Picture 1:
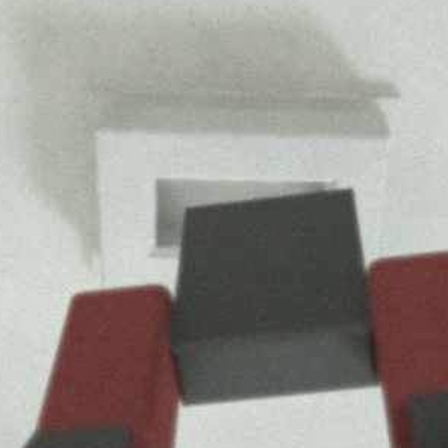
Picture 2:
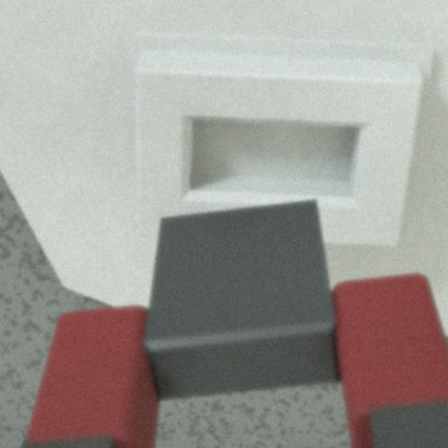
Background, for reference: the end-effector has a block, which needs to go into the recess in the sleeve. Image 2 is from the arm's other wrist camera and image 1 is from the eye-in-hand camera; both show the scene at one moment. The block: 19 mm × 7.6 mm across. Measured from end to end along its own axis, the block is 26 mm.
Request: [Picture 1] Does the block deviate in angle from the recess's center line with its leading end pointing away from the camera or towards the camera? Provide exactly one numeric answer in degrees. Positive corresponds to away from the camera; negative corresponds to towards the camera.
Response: +0.2
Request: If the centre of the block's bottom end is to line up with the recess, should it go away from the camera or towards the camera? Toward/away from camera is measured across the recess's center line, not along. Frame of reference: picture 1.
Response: Away
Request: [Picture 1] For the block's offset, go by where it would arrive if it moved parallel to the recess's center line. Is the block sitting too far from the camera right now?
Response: No
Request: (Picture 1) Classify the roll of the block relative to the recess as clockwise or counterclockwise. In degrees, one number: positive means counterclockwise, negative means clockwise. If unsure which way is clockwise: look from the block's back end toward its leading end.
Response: +10.0
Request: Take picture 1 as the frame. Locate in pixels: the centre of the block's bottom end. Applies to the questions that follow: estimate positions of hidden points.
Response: (273, 223)
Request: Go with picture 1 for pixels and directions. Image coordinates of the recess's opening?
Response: (240, 219)
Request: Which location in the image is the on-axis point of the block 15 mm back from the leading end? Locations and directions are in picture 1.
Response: (274, 299)
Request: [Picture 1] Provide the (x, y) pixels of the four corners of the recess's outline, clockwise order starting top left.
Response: (153, 182), (329, 186), (323, 255), (154, 251)
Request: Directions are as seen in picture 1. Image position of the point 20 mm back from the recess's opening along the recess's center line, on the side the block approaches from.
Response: (240, 316)
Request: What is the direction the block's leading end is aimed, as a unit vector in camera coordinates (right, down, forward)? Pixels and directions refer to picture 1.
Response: [0.01, -0.51, 0.86]
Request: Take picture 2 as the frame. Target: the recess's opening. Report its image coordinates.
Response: (273, 162)
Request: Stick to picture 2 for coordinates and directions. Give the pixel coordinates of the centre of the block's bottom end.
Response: (242, 232)
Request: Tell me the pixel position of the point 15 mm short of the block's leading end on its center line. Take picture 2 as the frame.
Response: (243, 302)
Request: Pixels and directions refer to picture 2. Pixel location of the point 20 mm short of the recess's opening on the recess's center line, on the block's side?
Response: (276, 243)
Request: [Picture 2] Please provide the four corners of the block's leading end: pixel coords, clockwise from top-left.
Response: (166, 218), (312, 201), (317, 246), (175, 262)
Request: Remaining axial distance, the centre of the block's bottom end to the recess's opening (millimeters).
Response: 9.2 mm
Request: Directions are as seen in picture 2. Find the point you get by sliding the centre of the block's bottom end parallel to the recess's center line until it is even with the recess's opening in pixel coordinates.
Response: (243, 197)
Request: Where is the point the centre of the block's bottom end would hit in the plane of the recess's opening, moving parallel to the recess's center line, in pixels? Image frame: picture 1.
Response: (271, 183)
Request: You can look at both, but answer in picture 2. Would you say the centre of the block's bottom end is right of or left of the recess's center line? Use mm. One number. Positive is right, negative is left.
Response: -3.9
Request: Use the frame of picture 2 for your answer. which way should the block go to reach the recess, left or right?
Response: right
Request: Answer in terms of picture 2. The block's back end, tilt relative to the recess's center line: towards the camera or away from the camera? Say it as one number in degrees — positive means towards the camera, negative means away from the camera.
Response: -0.2
